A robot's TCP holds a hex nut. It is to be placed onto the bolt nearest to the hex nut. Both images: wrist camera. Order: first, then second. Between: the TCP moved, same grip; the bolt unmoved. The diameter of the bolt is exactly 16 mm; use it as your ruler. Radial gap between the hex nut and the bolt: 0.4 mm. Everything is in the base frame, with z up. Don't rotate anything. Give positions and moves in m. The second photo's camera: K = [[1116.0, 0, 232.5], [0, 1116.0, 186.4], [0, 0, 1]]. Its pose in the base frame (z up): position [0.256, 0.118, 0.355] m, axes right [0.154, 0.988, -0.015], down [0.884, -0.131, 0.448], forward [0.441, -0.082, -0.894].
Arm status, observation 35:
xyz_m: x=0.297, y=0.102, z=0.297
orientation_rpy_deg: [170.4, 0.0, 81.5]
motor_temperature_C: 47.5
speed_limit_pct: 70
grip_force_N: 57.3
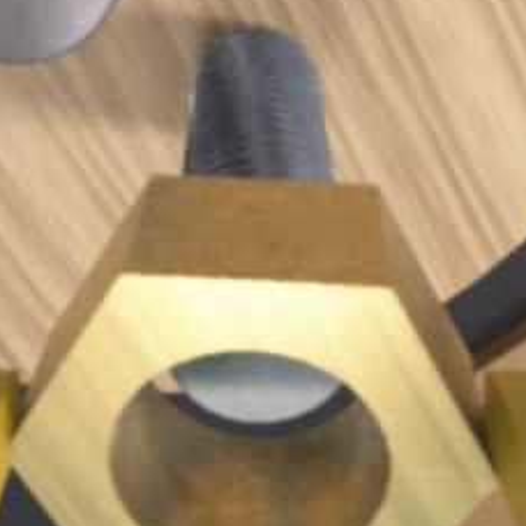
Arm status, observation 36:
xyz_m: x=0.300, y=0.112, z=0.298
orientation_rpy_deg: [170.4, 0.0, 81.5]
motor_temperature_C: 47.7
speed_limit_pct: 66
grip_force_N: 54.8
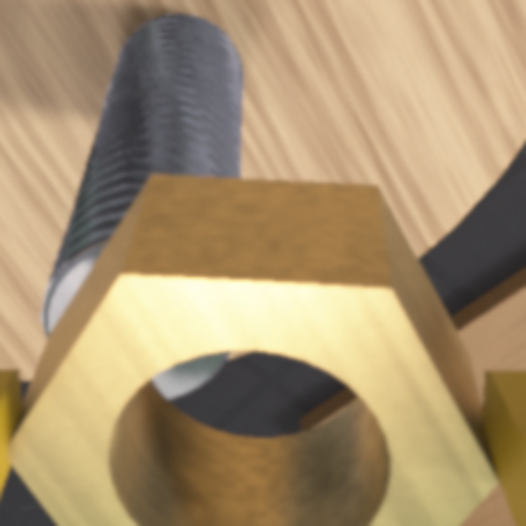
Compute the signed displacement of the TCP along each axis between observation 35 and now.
x=0.003, y=0.010, z=0.001
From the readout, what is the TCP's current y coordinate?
0.112 m
